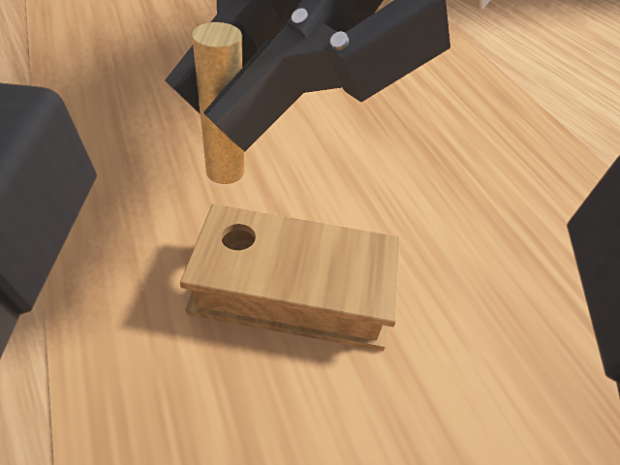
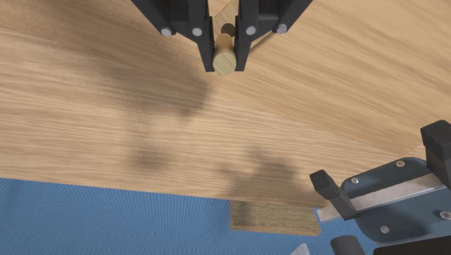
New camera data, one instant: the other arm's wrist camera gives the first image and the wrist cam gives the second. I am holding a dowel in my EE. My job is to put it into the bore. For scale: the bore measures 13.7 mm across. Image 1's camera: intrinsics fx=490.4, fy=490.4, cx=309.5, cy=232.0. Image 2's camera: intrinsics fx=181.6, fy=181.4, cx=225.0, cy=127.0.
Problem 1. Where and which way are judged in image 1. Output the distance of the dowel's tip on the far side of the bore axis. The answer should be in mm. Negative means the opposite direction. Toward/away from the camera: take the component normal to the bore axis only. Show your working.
Tip at (225, 170), bore at (238, 236)
Gap along the axis ≈ 33.2 mm
Pushed straight in, it lands at (229, 232)
Its miss has a component of 4.3 px to the far side
Scale that way ≈ 1.92 px/mm
Offset = 4.3 / 1.92 = 2.2 mm
So: +2.2
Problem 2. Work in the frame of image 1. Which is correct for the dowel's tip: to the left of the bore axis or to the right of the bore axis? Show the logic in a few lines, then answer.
Tip at (225, 170), bore at (238, 236)
Gap along the axis ≈ 33.2 mm
Pushed straight in, it lands at (229, 232)
Its miss has a component of 8.9 px left
Scale that way ≈ 2.55 px/mm
Offset = 8.9 / 2.55 = 3.5 mm
So: left
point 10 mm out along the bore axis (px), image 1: (237, 220)
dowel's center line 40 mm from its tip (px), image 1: (219, 66)
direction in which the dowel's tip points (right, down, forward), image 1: [-0.08, 0.65, 0.76]
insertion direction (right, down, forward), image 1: [-0.08, 0.65, 0.76]
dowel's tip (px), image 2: (224, 42)
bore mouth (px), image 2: (228, 31)
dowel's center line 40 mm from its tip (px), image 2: (224, 58)
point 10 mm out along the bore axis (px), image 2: (228, 33)
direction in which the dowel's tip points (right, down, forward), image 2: [-0.01, -0.62, 0.79]
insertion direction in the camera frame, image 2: [-0.01, -0.62, 0.79]
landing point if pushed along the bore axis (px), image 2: (224, 33)
